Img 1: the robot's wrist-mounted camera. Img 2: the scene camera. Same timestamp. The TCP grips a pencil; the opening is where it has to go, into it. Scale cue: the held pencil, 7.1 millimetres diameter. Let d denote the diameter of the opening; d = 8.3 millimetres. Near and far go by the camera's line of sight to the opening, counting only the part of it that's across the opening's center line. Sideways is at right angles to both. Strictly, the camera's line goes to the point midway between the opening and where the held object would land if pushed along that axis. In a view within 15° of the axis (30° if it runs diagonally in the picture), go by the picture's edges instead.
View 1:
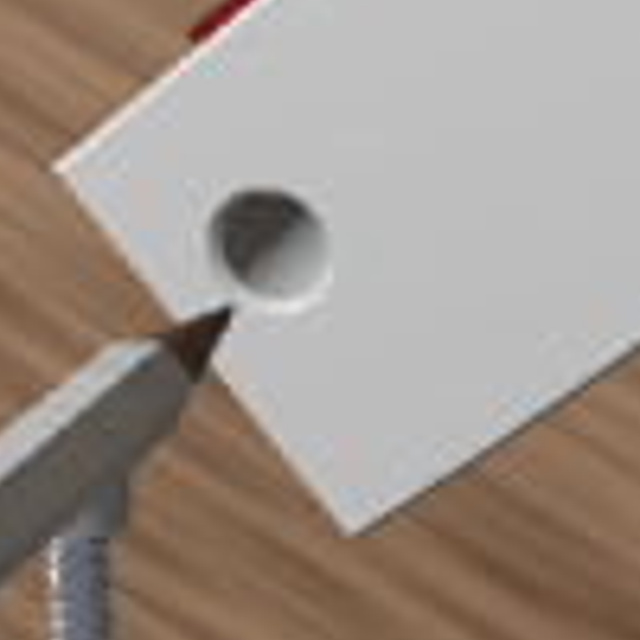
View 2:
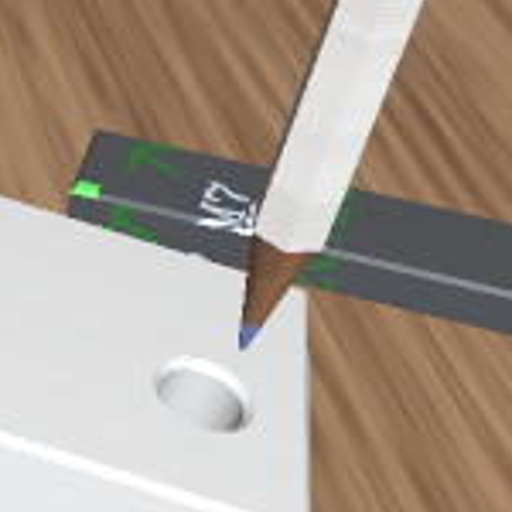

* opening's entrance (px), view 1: [270, 251]
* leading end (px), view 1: [231, 308]
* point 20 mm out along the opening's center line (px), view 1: [145, 369]
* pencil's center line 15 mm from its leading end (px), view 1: [144, 385]
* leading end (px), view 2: [242, 347]
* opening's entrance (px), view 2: [204, 394]
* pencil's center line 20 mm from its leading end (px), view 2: [304, 187]
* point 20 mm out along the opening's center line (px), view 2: [282, 241]
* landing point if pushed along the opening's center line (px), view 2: [219, 391]
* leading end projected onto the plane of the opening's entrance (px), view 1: [265, 274]

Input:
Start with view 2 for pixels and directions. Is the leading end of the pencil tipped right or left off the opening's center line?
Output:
right

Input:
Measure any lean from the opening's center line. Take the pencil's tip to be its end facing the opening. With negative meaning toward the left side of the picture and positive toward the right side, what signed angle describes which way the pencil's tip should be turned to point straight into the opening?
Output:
-4°

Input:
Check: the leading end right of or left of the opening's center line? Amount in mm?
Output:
right, 1.1 mm

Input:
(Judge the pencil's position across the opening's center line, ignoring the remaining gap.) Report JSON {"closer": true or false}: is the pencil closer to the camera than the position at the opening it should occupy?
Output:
{"closer": false}

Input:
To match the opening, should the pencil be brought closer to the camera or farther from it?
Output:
Closer

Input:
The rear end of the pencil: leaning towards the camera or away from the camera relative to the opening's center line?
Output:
towards
